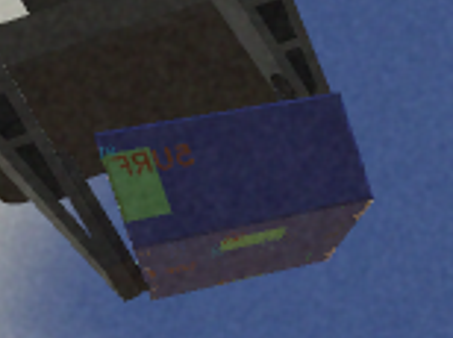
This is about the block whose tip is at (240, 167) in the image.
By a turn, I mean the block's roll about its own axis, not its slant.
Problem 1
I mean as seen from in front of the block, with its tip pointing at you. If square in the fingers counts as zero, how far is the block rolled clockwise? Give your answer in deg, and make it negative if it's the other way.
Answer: 11
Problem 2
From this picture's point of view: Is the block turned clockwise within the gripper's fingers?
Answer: Yes
